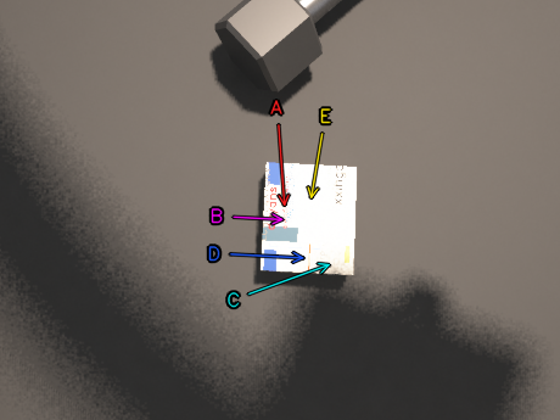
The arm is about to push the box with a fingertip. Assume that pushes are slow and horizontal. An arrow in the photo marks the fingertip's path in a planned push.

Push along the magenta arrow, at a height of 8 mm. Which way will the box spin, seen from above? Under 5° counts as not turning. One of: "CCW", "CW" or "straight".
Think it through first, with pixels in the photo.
The push goes from [233, 217] to [282, 219].
In the photo, it goes mostly right.
The center of mass is at [307, 220].
The push's line passes through the center of mass.
Pushing right, through the center of mass, slides it with almost no turn.
Answer: straight
